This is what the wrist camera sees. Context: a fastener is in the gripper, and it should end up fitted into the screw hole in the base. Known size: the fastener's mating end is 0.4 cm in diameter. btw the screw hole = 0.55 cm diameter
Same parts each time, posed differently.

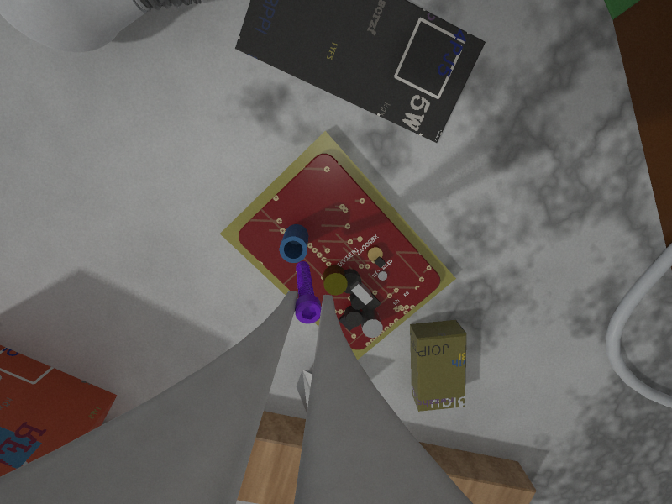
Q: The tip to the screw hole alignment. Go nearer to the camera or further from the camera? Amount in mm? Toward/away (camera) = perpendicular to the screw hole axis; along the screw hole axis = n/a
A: 5 mm nearer
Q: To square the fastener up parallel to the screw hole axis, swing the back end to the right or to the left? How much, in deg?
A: 6° left
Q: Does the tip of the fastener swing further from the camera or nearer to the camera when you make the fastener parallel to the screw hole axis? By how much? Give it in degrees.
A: 5° further
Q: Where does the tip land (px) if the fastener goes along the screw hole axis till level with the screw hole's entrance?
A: (302, 266)

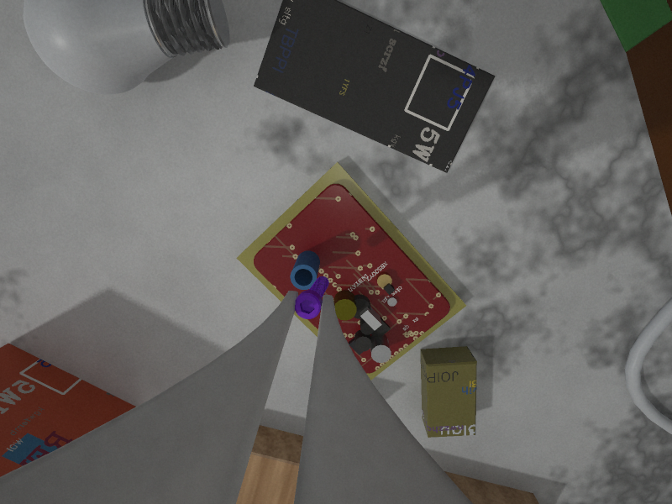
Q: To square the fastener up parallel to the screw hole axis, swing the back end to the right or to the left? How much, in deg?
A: 7° right
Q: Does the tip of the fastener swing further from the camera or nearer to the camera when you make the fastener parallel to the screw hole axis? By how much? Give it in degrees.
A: 6° nearer
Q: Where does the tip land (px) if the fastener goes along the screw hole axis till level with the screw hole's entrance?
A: (322, 279)
